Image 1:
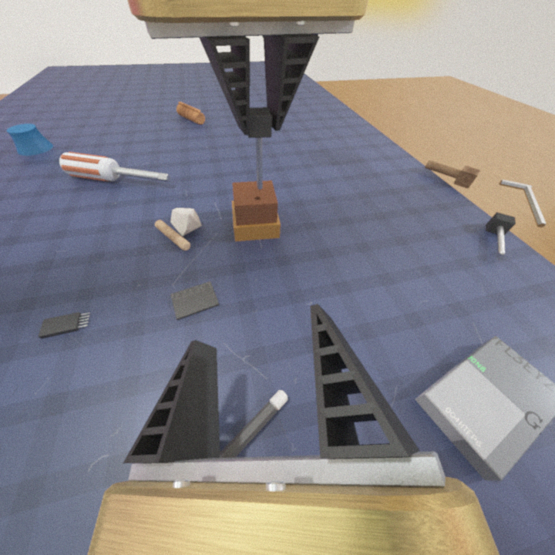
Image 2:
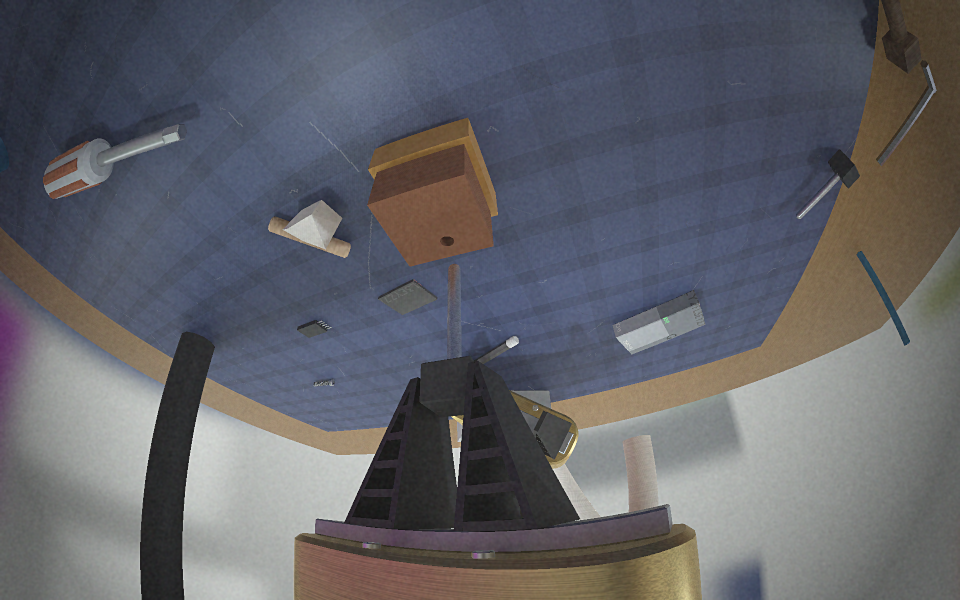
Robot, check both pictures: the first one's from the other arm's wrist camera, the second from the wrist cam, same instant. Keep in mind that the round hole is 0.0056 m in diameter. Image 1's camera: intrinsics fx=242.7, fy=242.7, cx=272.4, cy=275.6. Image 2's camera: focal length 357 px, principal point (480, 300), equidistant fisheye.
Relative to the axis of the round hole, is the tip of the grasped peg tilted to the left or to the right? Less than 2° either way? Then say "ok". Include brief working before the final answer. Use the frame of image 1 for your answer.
Tip at (259, 189)
50 mm back along its center line: (258, 122)
If it were straight, that would be at (258, 122)
The difference has a component of 0.0 px to the left
At about 1.48 px/mm, that's 0.0 / 1.48 = 0.0 mm
Its tail end leans asin(0.0 / 50) = 0° that way
Answer: ok
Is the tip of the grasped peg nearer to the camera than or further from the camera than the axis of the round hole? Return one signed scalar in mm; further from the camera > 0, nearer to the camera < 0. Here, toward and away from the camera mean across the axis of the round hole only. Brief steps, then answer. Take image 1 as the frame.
Image 1: tip at (259, 189), round hole at (257, 198)
Image 2: tip at (454, 265), round hole at (447, 241)
Let g be the gap along the axis, d the offset away from image 1's camera, and s the offset to the right in image 1
s ≈ 2.2 mm
In image 1 it looks 7.0 mm out along the axis: 0.84 g + 0.55 d = 7.0
In image 2 it looks 9.1 mm out along the axis: 0.71 g - 0.67 d - 0.2 s = 9.1
Solving: g = 10.4 mm, d = -3.2 mm
Answer: -3.2
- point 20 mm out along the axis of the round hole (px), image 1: (256, 176)
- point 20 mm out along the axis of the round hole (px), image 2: (446, 280)
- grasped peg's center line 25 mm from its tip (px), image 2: (454, 320)
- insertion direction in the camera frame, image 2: [-0.04, -0.82, 0.58]
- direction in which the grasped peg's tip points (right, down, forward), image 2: [-0.04, -0.82, 0.58]
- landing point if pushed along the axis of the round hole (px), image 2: (454, 245)
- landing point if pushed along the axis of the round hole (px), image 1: (260, 200)
